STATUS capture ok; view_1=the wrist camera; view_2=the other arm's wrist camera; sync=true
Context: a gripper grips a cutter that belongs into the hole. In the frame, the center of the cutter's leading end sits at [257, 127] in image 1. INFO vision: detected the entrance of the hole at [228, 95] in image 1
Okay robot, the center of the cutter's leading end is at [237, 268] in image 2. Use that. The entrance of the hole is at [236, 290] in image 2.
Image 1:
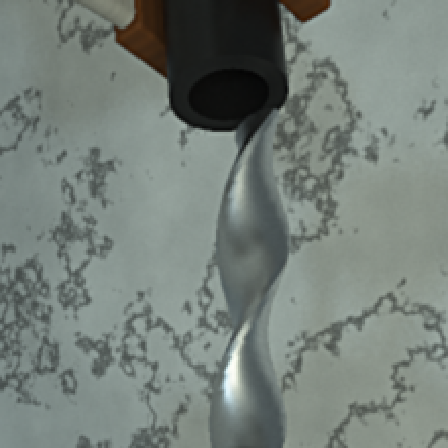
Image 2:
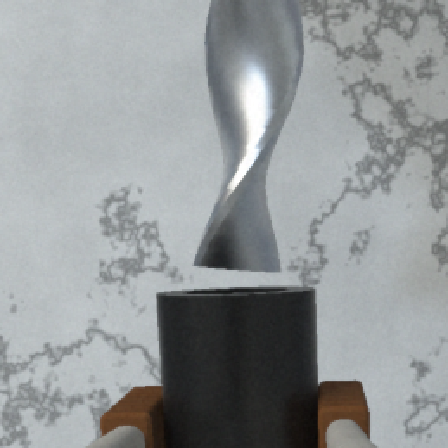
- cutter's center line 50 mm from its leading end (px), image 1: [248, 406]
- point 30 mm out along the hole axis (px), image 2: [225, 40]
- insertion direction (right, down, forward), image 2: [0.03, 0.98, 0.18]
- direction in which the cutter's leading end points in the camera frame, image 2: [-0.09, 0.97, 0.21]
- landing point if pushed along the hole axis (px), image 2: [238, 288]
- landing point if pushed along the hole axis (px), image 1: [255, 114]

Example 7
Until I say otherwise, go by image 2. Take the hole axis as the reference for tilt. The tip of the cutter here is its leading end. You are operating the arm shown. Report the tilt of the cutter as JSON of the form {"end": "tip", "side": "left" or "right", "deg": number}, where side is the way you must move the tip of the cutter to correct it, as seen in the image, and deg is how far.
{"end": "tip", "side": "right", "deg": 7}

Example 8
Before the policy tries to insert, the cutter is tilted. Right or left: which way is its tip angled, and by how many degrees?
Left, 7 degrees

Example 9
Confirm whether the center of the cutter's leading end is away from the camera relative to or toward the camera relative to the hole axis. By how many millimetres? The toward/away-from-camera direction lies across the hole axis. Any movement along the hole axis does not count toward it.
away, 7.2 mm

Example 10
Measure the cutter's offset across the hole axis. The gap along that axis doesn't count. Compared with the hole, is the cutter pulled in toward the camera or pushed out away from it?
Pushed out

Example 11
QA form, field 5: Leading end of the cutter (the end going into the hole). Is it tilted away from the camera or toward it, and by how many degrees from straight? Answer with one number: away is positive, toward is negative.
2°

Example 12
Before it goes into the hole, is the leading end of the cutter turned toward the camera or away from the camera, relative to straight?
away
